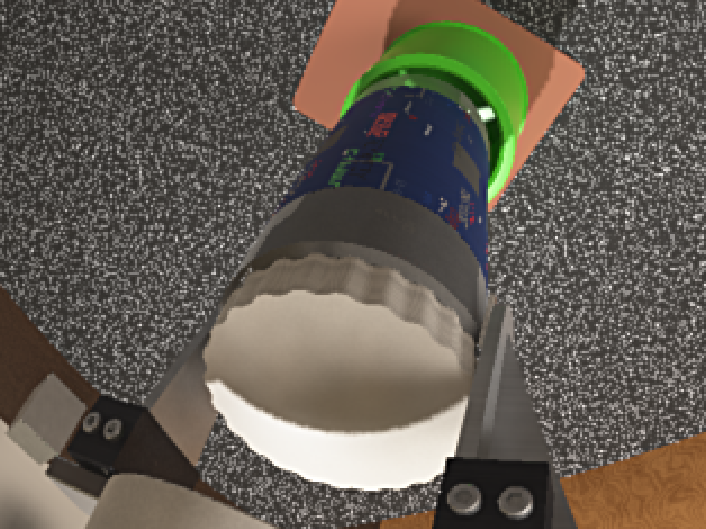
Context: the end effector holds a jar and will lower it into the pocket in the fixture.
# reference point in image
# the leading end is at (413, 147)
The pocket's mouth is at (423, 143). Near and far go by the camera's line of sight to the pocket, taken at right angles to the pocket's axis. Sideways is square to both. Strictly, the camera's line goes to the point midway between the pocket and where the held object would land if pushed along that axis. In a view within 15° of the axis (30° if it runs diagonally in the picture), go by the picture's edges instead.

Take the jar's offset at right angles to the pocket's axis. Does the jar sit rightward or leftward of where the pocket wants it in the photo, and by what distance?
Leftward, 3.0 mm

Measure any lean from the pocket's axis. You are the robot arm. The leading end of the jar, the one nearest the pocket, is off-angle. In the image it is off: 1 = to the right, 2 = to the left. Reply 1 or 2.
2

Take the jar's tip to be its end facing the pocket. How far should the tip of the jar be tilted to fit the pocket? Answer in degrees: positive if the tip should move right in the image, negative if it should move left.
+4.1°

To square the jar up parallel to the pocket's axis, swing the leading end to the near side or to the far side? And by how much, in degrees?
Near side, 6.1 degrees

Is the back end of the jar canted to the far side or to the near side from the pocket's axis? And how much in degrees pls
Near side, 6.1 degrees

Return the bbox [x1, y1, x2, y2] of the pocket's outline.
[351, 69, 499, 209]

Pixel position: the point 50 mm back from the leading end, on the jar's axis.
(395, 200)

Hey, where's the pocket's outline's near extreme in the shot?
(460, 80)

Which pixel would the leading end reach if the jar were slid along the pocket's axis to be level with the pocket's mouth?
(415, 143)

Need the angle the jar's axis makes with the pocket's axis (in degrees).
7.3 degrees
